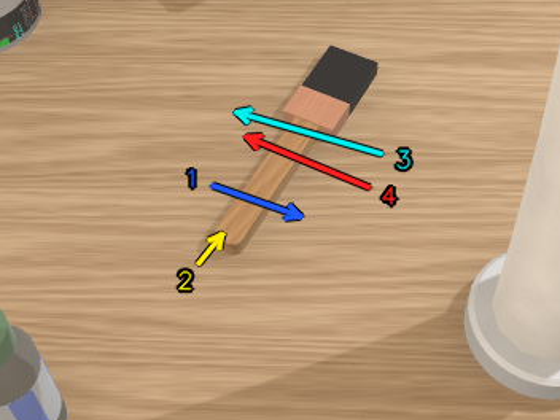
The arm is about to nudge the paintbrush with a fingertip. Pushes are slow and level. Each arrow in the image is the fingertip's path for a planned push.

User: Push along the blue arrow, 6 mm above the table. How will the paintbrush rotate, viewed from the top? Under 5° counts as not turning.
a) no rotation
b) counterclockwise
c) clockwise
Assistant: b

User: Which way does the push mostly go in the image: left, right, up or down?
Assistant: right
